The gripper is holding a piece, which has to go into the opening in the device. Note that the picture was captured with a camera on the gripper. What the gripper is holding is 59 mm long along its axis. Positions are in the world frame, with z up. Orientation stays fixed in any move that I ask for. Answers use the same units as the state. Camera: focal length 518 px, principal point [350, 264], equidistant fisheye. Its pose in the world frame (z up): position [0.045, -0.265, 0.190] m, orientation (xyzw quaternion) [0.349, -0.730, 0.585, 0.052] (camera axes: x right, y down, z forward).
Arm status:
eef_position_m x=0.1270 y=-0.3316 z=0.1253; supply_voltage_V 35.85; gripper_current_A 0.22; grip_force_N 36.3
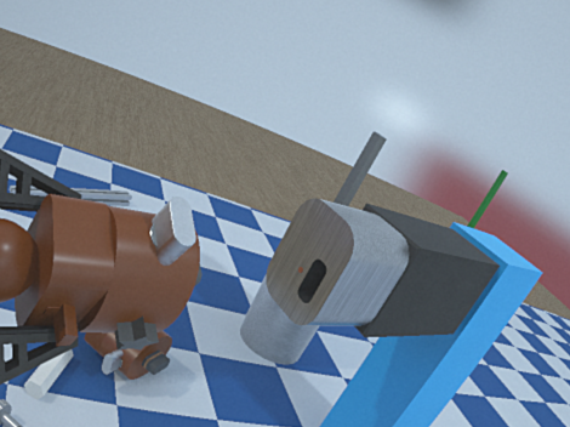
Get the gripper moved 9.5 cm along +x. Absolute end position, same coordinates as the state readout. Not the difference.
x=0.2220 y=-0.3316 z=0.1253
